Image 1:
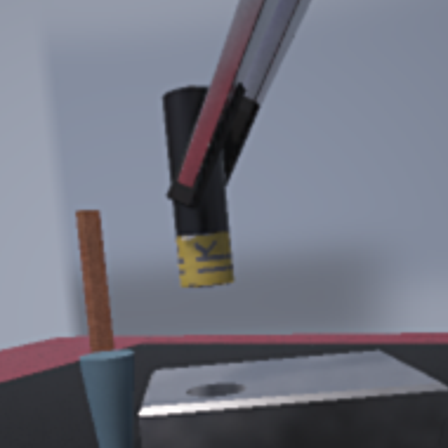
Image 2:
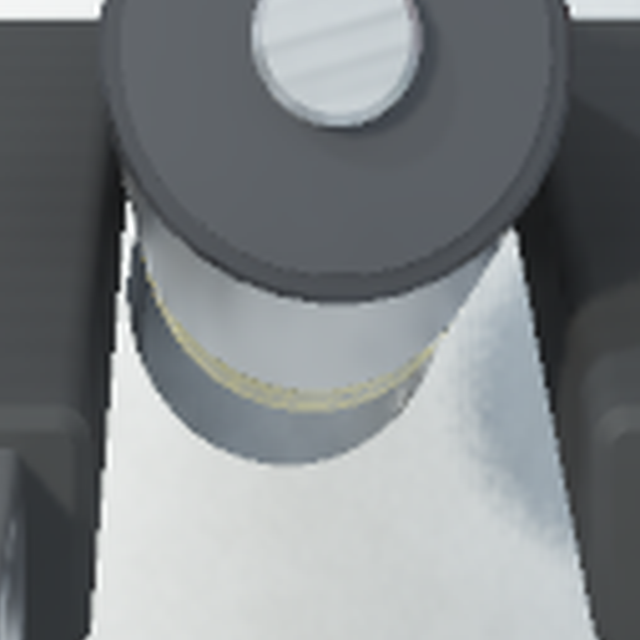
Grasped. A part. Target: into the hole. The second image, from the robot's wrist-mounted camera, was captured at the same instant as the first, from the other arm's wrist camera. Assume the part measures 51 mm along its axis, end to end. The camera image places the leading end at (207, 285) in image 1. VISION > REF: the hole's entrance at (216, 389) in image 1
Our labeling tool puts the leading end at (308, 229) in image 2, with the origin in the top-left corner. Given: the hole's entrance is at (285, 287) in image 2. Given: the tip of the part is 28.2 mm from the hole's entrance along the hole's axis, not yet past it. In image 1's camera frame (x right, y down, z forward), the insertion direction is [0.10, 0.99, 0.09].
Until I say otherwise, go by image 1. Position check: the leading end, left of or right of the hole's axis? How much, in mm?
Right, 0.2 mm

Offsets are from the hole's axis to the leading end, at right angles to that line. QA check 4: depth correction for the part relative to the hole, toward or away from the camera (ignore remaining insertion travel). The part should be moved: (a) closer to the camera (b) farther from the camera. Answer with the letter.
a

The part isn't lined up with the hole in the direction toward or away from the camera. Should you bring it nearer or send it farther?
Nearer
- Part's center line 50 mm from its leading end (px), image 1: (189, 92)
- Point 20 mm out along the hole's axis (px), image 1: (209, 316)
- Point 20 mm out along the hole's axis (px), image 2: (290, 246)
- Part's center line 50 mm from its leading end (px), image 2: (335, 41)
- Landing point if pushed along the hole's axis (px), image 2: (298, 289)
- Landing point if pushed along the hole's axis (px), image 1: (217, 389)
